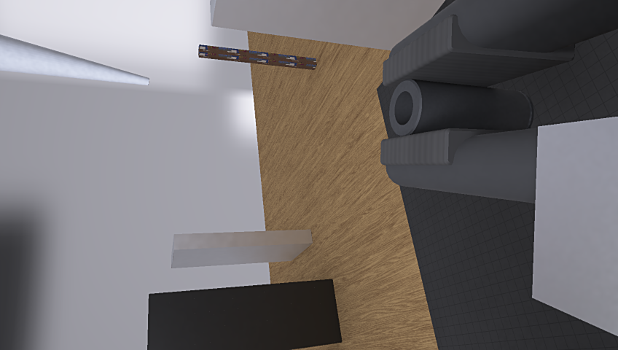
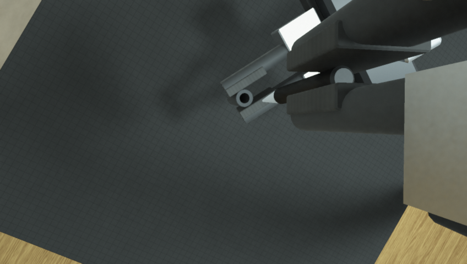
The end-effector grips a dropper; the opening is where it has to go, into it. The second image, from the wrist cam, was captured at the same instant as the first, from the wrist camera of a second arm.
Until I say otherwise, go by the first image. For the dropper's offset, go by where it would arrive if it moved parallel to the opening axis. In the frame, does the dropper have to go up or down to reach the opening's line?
It has to go down in the frame.

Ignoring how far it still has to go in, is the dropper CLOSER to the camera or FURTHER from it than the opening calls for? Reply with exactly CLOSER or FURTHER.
FURTHER

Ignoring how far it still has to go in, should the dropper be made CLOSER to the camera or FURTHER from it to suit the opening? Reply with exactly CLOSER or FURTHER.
CLOSER

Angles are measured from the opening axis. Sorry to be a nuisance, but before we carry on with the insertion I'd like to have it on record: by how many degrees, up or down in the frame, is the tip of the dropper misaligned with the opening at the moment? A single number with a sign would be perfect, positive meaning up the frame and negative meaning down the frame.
-7°

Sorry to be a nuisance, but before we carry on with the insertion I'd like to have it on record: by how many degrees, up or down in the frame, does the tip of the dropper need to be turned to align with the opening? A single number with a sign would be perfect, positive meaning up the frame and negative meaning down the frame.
+7°
